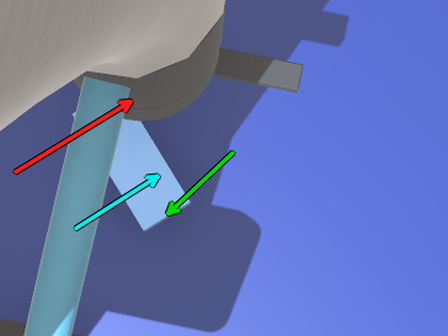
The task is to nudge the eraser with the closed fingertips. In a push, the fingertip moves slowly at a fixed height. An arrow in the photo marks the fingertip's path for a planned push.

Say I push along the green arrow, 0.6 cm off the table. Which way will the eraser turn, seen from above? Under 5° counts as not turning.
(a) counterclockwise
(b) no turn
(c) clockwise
c
